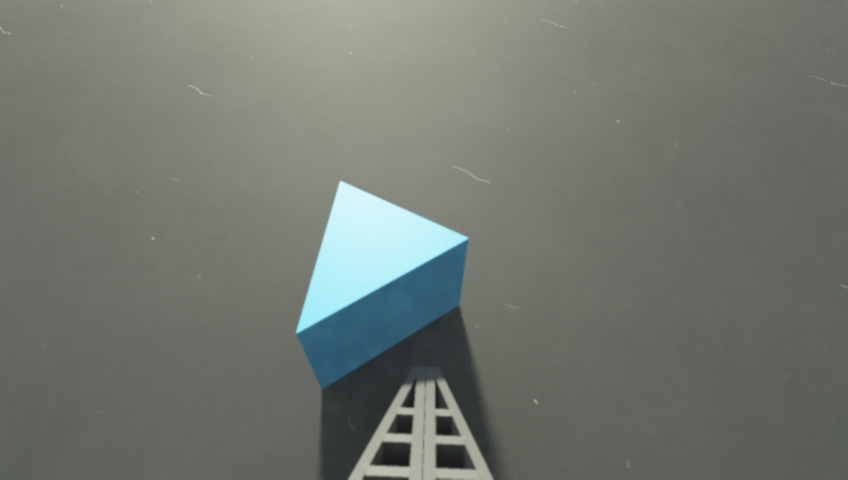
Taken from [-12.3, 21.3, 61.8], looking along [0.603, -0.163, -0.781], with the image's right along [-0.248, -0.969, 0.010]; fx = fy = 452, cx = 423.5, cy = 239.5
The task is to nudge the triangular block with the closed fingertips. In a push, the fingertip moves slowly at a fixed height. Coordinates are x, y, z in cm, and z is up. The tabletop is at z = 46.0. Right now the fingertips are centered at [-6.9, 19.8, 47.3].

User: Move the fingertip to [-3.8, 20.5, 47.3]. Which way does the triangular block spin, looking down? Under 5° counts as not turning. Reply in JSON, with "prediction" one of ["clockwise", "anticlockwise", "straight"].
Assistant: {"prediction": "straight"}
